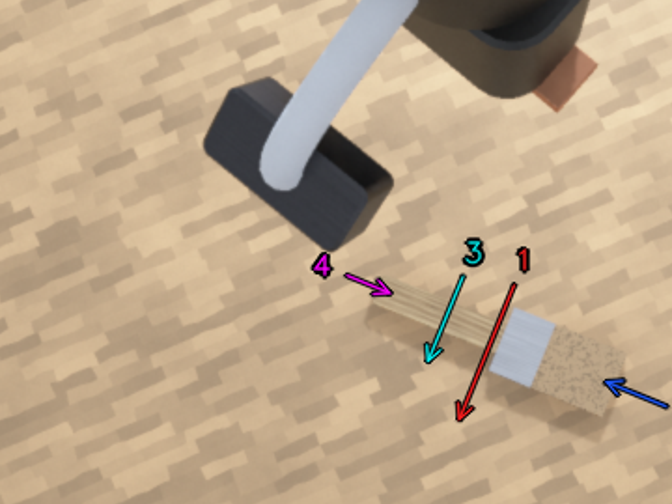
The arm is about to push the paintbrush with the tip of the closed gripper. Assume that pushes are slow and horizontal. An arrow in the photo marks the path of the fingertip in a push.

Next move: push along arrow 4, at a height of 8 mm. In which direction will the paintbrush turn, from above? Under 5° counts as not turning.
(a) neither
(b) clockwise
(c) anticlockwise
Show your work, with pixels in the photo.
The push goes from (346, 275) to (389, 292).
In the photo, it goes mostly right.
The center of mass is at (510, 343).
The push's line passes through the center of mass.
Pushing right, through the center of mass, slides it with almost no turn.
Answer: a
